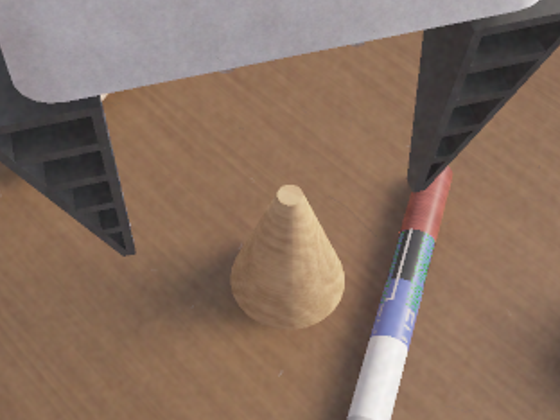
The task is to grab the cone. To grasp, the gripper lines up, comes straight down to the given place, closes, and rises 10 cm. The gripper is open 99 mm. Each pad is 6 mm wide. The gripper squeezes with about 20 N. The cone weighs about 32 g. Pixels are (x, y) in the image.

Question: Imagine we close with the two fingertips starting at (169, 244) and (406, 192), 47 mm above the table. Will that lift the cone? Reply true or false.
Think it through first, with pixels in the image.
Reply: Way in: clear.
The fingers overlap it by 17 mm from their tips.
Width at the pads: 20 mm
Once gripped, the pads press on it about 20° from head-on.
Weight: about 32 g
Center of mass: (288, 255), 1 mm horizontally from the middle of where it's gripped
The pads can hold that.
Answer: true
